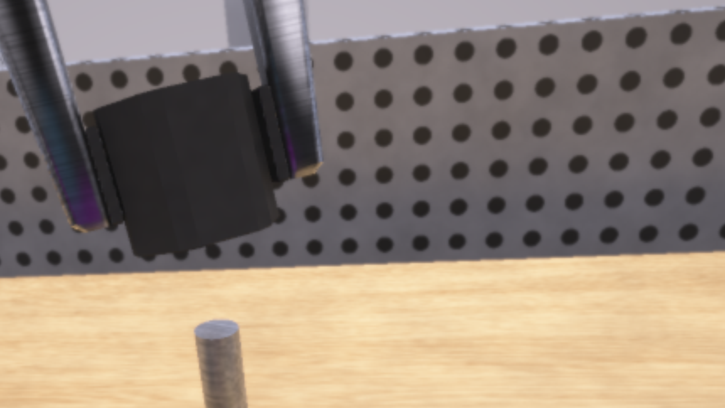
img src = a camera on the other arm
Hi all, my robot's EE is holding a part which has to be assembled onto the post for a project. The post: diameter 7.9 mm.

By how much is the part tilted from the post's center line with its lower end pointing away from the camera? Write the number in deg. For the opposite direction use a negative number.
-12
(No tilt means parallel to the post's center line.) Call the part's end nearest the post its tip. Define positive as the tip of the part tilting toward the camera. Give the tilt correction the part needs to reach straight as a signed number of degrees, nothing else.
-12
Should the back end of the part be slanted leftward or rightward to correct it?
It should be slanted rightward.
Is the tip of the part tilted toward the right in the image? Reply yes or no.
yes
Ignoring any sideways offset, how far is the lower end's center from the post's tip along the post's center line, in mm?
18.2 mm
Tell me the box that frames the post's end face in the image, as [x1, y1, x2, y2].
[194, 319, 238, 339]
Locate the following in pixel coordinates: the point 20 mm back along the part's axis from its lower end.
[175, 108]
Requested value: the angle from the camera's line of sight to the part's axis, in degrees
84 degrees
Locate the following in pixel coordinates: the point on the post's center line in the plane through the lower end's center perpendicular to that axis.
[203, 229]
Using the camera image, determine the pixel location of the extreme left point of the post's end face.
[194, 331]
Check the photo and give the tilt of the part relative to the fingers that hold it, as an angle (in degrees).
0 degrees
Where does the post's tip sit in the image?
[216, 328]
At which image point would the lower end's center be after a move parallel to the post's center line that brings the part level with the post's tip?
[220, 338]
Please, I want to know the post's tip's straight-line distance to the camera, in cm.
12.9 cm
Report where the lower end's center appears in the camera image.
[208, 236]
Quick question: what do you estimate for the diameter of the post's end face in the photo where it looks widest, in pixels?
45 px
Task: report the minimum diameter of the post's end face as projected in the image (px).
19 px
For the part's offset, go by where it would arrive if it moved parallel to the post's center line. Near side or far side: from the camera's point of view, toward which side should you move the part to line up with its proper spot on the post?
Far side
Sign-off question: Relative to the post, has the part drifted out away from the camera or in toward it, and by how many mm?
In toward the camera, 4.0 mm
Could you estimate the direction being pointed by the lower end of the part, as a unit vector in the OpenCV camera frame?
[0.23, 0.94, 0.26]
